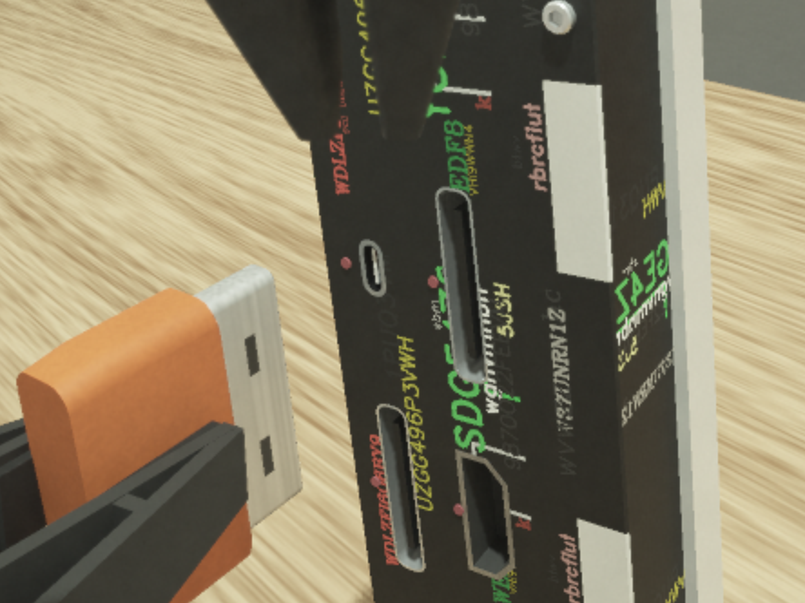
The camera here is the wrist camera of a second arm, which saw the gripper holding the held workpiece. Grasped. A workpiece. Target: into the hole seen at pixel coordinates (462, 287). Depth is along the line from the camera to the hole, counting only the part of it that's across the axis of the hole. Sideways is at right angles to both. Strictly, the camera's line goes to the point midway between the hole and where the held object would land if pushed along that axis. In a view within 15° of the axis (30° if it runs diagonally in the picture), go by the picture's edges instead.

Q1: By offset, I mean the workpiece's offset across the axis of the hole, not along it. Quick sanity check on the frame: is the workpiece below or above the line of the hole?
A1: Above

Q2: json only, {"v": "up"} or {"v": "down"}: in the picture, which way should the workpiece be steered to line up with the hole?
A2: {"v": "down"}

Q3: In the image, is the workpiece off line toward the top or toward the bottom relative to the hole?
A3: Toward the top

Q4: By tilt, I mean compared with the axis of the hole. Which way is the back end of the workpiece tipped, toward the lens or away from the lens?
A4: Away from the lens

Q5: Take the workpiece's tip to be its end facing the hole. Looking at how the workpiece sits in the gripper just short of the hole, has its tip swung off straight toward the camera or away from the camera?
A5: Its tip has swung 4° toward the camera.

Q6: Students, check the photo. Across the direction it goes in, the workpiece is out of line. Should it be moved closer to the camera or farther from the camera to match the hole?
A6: Farther

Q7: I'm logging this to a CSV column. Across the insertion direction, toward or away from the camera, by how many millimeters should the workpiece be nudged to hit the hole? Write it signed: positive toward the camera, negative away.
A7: -5.1

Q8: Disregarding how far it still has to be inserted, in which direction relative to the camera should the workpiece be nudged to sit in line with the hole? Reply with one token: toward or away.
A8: away

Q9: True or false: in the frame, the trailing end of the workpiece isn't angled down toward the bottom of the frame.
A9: True

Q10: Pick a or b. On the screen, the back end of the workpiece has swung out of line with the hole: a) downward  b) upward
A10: b

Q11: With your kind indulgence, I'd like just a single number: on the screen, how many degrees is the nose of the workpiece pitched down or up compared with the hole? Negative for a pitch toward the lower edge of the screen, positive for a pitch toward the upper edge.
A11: -4°
